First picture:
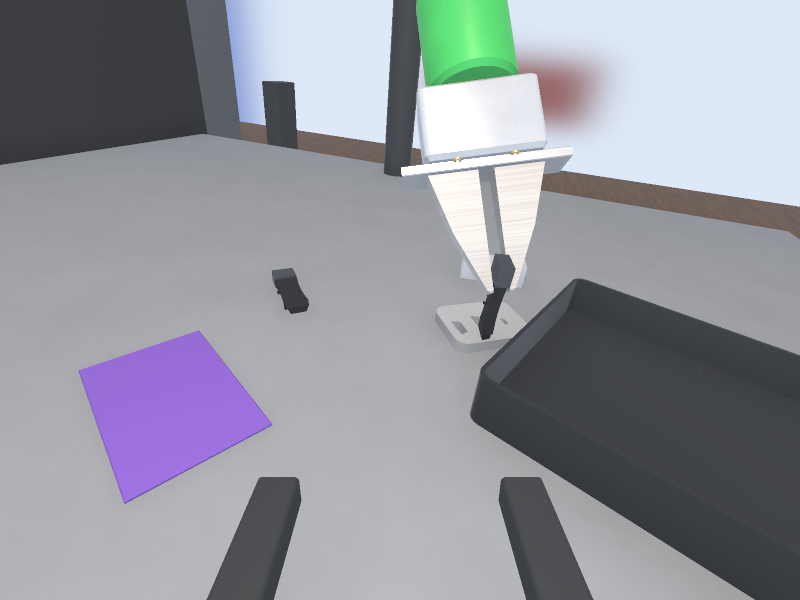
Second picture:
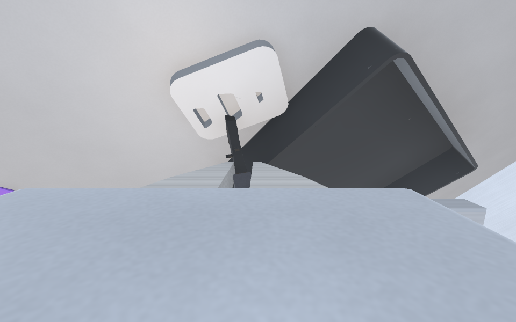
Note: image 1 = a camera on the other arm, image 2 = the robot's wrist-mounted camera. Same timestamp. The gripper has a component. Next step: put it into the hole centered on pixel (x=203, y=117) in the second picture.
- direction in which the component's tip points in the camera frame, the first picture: [-0.10, 0.80, 0.59]
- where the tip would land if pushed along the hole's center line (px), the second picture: x=230, y=122
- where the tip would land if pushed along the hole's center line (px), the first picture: x=483, y=333
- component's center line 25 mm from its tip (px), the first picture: x=492, y=302
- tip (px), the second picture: x=230, y=123
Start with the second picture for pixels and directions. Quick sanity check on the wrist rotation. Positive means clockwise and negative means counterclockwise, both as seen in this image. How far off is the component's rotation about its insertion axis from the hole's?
17°
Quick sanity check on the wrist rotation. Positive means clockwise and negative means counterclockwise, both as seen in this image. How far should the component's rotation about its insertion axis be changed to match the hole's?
-17°
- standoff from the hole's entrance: 0.8 mm
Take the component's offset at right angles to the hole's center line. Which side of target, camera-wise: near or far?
Far.
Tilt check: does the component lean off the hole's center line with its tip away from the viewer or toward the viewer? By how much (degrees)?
5° toward
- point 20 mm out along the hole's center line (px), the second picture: x=205, y=141
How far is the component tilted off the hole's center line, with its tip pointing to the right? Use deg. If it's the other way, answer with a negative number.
-1
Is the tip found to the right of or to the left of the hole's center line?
right
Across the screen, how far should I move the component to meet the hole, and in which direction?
14.9 mm to the left
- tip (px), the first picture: x=483, y=332
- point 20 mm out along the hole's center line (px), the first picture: x=464, y=301
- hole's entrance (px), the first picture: x=459, y=327
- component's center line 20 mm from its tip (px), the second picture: x=235, y=149
